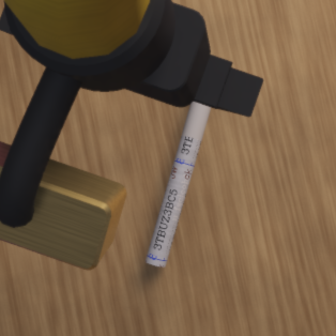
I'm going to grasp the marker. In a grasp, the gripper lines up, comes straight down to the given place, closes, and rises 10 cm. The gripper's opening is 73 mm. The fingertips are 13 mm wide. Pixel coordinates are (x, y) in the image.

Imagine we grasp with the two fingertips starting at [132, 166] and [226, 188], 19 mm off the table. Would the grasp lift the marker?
No
